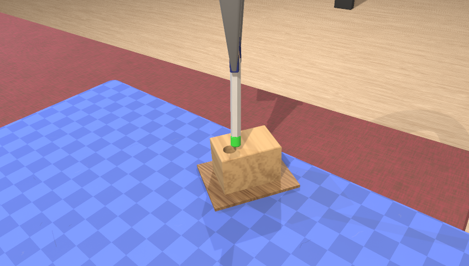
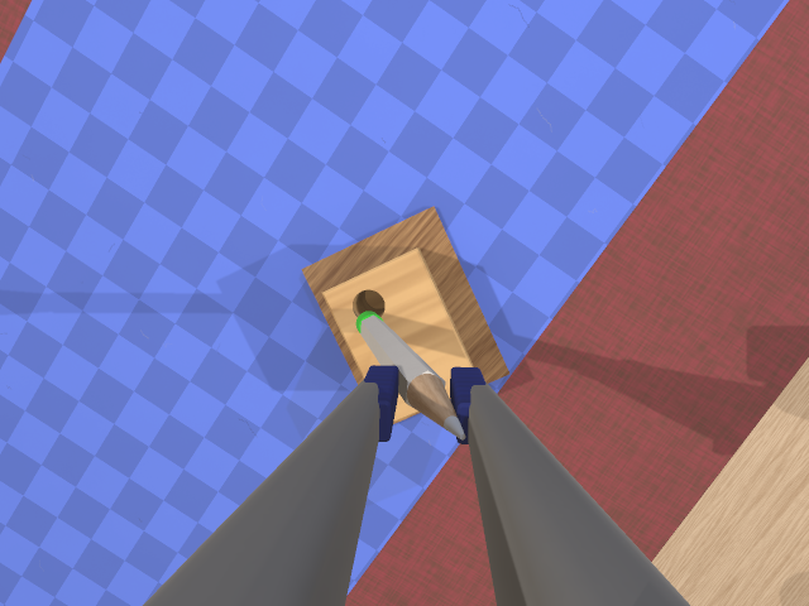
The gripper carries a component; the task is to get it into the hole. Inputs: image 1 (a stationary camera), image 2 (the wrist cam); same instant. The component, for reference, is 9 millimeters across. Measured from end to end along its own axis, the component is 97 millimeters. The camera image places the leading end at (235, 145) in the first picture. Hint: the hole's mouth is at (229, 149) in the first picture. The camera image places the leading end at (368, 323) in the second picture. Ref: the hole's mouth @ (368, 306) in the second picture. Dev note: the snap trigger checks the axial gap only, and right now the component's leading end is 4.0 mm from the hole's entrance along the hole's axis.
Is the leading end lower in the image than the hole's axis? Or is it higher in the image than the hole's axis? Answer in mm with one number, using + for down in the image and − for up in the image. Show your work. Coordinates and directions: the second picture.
Leading end at (368, 323), hole at (368, 306)
Gap along the axis ≈ 4.0 mm
Pushed straight in, it lands at (369, 321)
Its miss has a component of 15.0 px down in the image
Scale that way ≈ 2.7 px/mm
Offset = 15.0 / 2.7 = 5.6 mm
=> 5.6
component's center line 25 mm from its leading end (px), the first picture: (235, 118)
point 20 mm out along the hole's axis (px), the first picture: (228, 130)
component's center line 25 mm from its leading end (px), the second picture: (380, 337)
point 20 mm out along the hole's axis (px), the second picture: (360, 314)
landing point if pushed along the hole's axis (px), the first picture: (235, 149)
